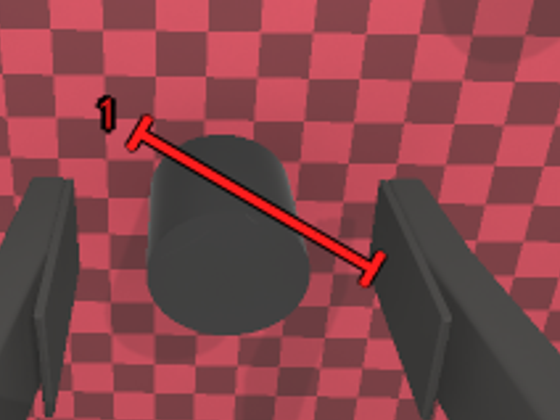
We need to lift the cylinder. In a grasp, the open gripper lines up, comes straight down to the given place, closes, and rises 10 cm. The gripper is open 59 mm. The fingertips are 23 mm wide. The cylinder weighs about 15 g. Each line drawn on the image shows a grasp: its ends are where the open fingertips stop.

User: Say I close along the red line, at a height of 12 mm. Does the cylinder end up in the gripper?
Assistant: Yes.
